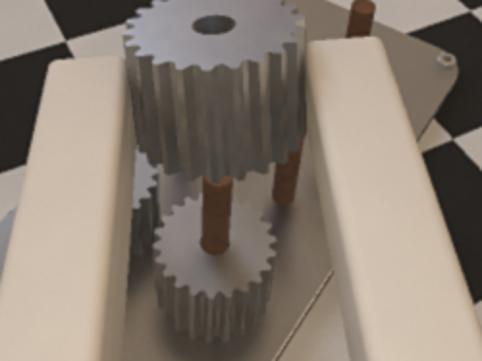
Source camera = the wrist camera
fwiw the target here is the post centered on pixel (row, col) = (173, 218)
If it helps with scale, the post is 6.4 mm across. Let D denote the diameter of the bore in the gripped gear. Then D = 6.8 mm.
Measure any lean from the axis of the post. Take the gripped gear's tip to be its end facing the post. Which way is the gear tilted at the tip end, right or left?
Right
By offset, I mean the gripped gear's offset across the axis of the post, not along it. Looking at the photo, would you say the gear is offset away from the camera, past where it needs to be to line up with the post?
No
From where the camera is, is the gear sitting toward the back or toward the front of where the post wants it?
front
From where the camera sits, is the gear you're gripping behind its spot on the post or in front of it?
In front
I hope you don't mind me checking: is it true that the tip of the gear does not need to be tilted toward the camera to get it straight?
Yes
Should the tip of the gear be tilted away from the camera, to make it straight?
Yes
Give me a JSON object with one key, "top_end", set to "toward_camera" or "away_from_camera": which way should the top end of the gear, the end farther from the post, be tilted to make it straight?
{"top_end": "toward_camera"}
